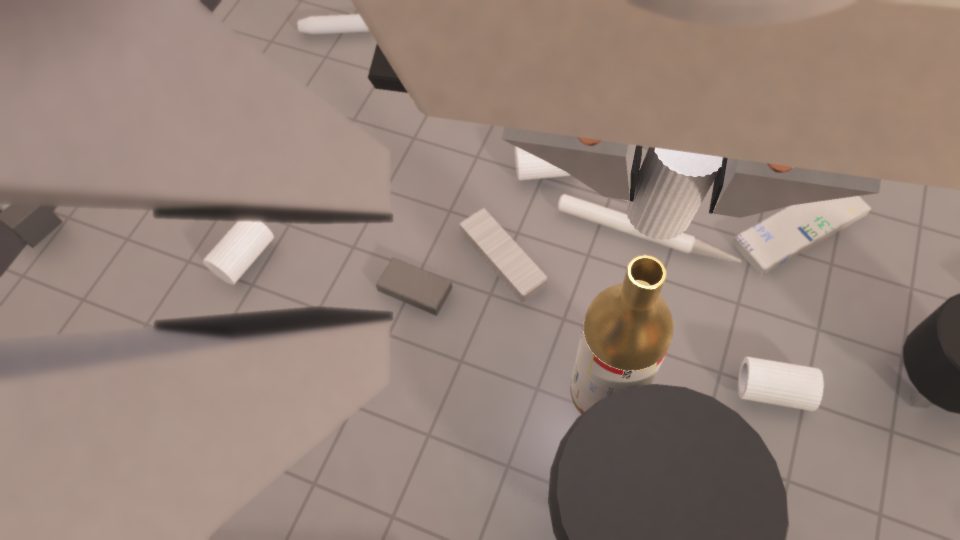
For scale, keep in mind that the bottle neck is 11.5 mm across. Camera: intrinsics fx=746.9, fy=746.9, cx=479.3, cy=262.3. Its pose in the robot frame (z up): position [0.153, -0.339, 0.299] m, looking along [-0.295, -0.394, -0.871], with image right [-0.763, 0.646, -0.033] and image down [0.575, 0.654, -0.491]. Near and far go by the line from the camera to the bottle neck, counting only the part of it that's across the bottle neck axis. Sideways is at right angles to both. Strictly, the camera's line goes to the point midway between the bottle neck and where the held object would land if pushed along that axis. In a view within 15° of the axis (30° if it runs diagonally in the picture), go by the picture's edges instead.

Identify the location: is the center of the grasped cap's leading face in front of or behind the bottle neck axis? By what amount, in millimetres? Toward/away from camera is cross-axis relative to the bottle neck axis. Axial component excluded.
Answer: 1 mm behind
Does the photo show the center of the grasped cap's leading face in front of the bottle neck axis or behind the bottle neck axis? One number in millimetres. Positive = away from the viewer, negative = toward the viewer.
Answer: 1
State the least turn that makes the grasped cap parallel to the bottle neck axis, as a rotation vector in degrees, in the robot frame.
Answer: [4, 3, 0]
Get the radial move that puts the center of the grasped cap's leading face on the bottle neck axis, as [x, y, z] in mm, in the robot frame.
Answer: [-0.5, 2.1, 0.0]
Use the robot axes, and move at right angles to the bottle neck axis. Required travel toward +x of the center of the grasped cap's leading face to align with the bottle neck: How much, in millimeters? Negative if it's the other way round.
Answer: 0
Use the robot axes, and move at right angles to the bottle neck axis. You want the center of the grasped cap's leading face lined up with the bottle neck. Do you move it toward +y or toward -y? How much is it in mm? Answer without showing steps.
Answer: 2 mm +y
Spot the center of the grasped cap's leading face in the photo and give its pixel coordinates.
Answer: [658, 211]
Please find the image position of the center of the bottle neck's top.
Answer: [646, 271]
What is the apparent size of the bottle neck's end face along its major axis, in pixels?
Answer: 40
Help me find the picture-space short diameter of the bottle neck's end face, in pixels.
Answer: 33
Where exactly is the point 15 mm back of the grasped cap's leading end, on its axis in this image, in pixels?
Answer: [674, 179]
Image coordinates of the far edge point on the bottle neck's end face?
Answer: [651, 256]
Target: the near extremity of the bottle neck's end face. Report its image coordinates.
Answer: [641, 288]
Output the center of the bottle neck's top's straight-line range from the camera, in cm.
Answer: 22.6 cm
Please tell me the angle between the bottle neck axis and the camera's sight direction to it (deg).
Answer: 30
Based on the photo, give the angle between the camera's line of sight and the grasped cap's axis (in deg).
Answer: 36
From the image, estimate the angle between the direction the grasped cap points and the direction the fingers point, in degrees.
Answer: 20
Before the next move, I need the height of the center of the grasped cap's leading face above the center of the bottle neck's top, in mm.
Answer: 30
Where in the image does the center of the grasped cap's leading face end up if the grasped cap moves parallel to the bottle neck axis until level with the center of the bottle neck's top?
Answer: [640, 268]
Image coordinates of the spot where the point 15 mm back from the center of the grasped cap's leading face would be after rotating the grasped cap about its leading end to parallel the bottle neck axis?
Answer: [668, 178]
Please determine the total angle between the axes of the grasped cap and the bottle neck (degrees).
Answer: 5
